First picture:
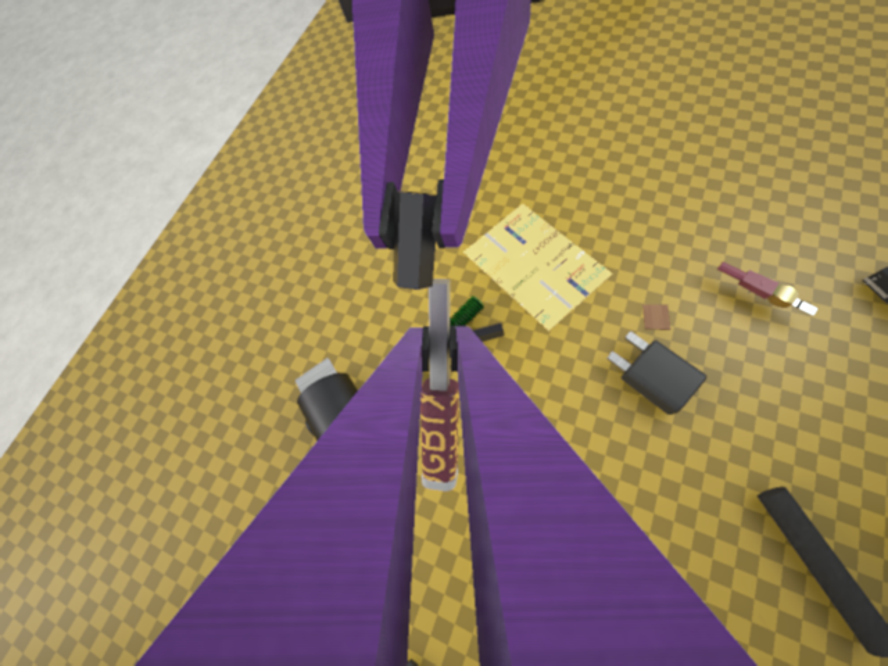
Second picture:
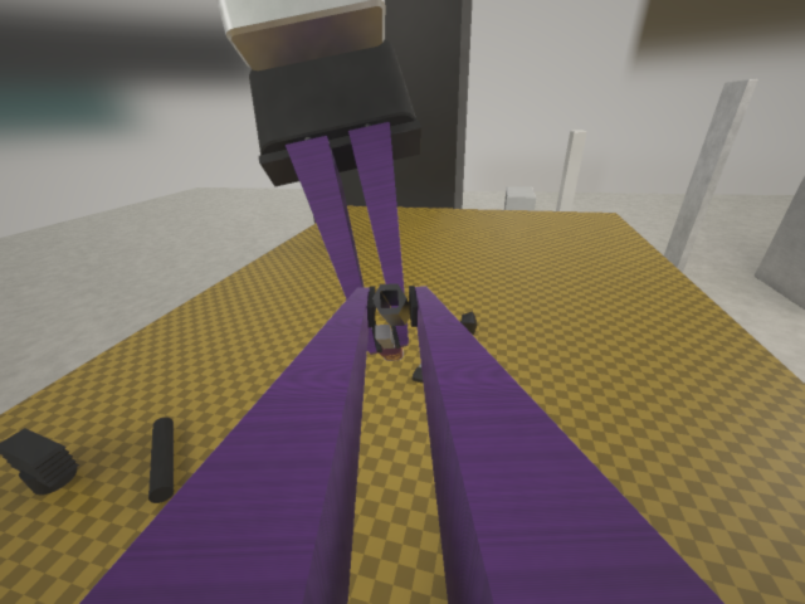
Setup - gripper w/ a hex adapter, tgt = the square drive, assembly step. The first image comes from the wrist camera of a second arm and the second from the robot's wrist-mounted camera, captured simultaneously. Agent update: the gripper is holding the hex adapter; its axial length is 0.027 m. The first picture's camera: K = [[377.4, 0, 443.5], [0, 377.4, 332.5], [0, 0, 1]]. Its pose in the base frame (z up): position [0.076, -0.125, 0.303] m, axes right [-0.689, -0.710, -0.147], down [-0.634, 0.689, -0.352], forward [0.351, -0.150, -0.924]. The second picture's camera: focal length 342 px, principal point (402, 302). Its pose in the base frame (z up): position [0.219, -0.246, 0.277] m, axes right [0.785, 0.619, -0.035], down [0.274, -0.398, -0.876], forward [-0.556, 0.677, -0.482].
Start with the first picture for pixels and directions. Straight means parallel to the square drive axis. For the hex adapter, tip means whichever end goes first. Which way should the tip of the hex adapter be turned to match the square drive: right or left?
Right
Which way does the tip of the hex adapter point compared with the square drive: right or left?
Left
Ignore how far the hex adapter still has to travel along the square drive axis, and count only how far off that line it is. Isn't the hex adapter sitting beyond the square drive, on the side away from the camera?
No
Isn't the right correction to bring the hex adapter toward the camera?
No
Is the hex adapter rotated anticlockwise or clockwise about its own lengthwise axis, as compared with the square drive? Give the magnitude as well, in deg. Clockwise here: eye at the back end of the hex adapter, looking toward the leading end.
clockwise, 2°
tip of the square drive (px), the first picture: (439, 281)
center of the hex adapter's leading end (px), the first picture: (412, 284)
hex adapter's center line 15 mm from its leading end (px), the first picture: (415, 236)
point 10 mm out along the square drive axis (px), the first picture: (439, 251)
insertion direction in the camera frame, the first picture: [0.00, 0.93, 0.38]
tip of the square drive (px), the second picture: (382, 331)
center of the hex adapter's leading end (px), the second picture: (398, 313)
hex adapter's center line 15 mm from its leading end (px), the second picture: (393, 306)
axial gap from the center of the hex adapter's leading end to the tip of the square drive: 0.1 cm
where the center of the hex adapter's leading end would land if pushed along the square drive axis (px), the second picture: (398, 313)
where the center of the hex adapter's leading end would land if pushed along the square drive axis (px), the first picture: (412, 286)
